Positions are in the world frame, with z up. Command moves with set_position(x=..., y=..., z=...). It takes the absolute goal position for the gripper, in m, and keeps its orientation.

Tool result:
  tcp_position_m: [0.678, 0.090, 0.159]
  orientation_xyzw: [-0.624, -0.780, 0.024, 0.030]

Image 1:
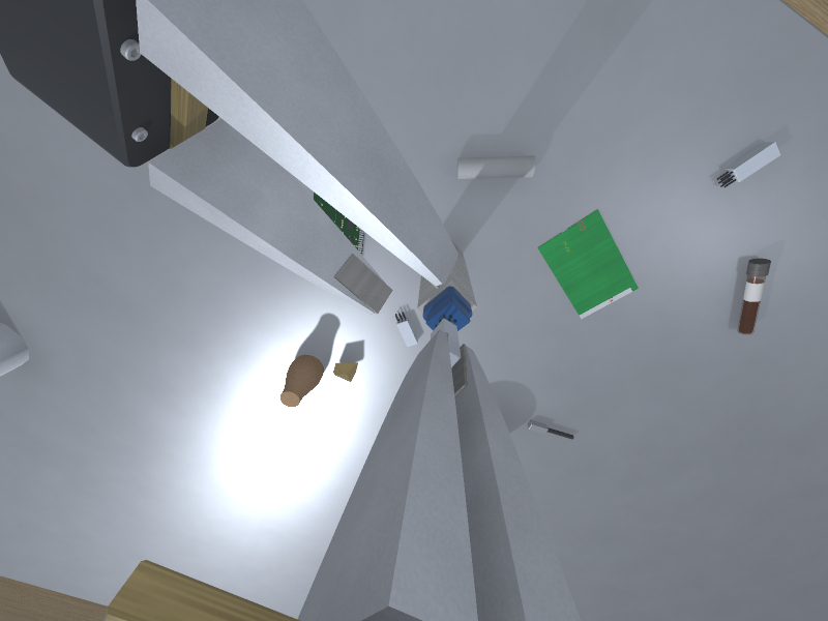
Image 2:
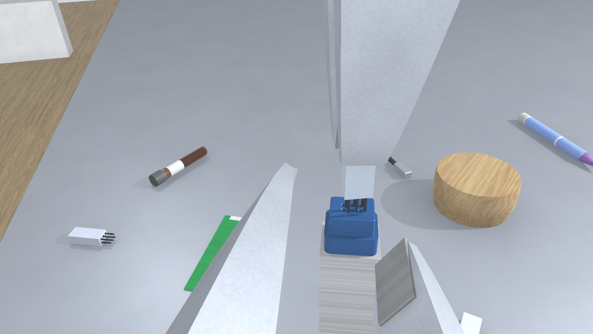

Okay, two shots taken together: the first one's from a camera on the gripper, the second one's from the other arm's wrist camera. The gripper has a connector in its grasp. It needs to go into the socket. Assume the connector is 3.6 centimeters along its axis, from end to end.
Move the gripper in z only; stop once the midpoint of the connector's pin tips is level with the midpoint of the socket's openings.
set_position(x=0.678, y=0.090, z=0.157)
